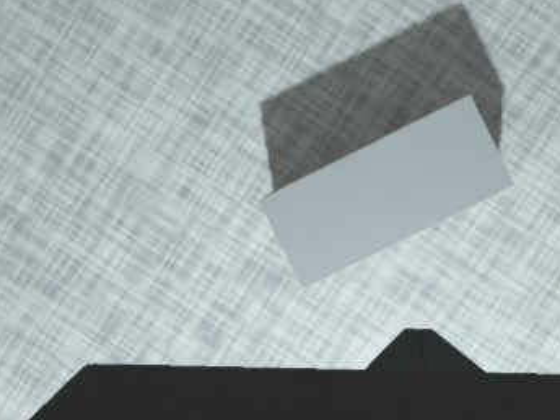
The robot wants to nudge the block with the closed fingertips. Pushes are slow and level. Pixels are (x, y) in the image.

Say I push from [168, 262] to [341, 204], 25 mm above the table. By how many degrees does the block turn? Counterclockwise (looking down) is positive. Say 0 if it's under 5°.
0
